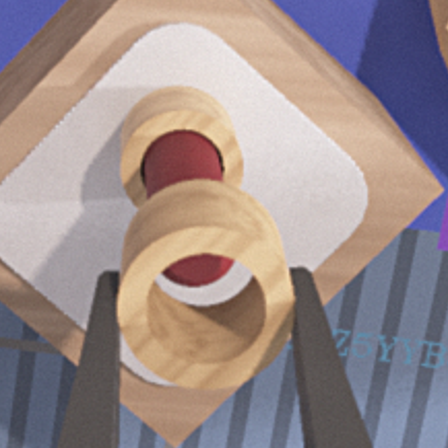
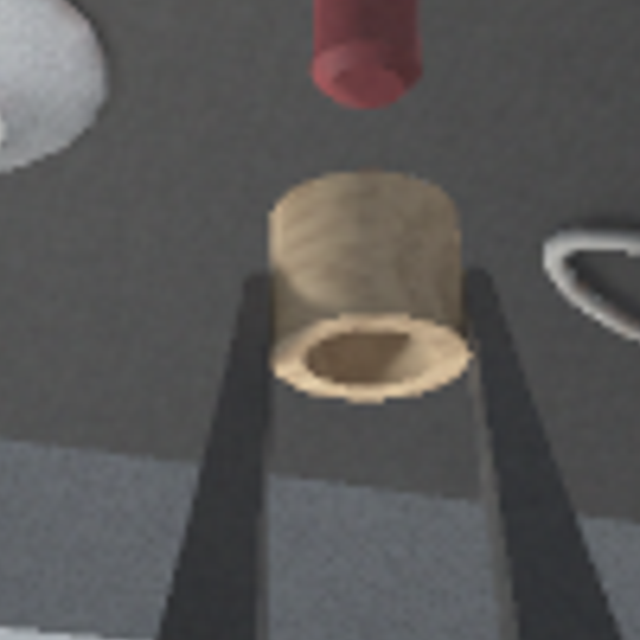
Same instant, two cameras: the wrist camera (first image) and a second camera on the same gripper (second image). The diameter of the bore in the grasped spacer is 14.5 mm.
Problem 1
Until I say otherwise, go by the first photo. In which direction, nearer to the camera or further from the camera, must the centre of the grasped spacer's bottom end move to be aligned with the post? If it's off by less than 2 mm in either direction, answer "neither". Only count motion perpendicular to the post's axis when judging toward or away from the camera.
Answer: Further
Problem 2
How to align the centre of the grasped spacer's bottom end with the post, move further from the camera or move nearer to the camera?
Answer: Further
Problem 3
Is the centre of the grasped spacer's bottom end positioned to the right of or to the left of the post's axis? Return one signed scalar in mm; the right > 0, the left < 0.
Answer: 0.9
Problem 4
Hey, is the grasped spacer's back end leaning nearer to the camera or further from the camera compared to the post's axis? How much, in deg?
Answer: 0°
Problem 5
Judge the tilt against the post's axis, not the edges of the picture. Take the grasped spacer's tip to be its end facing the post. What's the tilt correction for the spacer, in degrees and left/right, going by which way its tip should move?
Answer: 2° left
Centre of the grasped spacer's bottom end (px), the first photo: [202, 254]
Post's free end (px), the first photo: [194, 251]
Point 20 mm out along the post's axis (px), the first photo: [203, 308]
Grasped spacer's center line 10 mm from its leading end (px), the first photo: [204, 284]
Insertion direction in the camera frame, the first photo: [0.00, -0.24, 0.97]
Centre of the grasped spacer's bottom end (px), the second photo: [364, 217]
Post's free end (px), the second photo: [366, 87]
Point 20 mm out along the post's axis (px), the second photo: [366, 240]
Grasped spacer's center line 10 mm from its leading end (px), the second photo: [367, 297]
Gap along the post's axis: 14.3 mm
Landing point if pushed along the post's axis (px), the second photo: [364, 111]
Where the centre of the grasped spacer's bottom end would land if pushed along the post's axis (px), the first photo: [195, 217]
